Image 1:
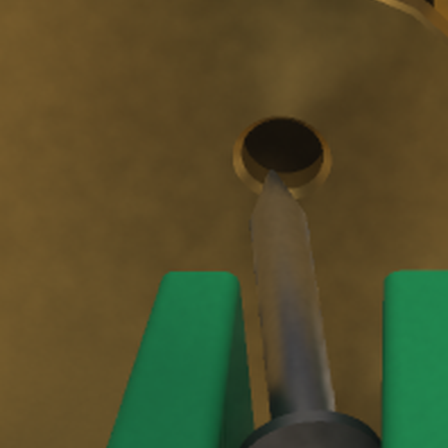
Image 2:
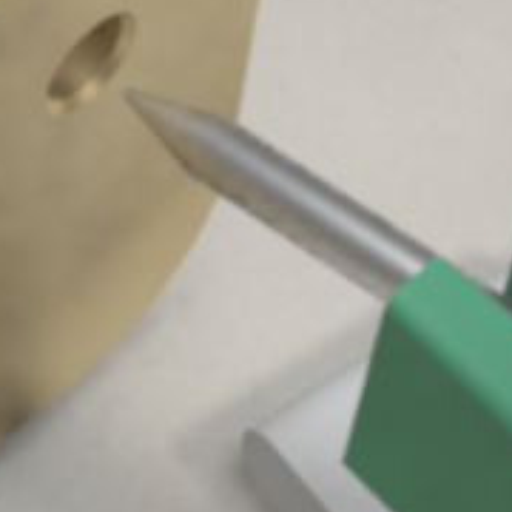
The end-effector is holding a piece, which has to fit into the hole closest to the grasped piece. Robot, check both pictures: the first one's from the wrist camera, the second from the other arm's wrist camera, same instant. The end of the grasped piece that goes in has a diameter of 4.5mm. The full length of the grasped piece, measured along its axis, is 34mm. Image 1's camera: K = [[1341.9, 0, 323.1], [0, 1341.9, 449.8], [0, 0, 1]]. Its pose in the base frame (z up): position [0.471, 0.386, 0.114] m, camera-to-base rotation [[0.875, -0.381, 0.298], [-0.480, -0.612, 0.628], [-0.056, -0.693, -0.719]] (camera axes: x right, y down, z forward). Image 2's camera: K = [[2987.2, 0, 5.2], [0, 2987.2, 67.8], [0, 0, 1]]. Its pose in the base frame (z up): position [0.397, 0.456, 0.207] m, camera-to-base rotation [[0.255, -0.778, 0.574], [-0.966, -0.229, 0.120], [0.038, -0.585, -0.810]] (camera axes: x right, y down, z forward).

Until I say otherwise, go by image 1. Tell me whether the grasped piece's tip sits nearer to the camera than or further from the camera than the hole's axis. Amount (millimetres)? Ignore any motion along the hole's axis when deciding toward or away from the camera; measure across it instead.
0.9 mm nearer
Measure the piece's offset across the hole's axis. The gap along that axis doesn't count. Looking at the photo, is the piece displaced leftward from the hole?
Yes
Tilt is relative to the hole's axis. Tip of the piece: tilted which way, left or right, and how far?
8° to the left
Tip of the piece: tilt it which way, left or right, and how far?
8° to the right
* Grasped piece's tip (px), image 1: [272, 173]
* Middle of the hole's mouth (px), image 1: [281, 159]
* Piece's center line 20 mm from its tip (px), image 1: [292, 332]
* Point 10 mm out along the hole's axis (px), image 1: [274, 230]
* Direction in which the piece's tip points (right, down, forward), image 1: [-0.10, -0.72, 0.69]
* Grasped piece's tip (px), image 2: [124, 91]
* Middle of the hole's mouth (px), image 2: [91, 63]
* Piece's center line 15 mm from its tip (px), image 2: [315, 215]
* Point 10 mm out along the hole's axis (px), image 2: [201, 156]
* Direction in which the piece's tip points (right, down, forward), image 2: [-0.79, -0.52, 0.33]
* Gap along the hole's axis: 3.5 mm
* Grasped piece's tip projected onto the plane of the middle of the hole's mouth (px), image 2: [86, 59]
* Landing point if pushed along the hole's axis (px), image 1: [274, 149]
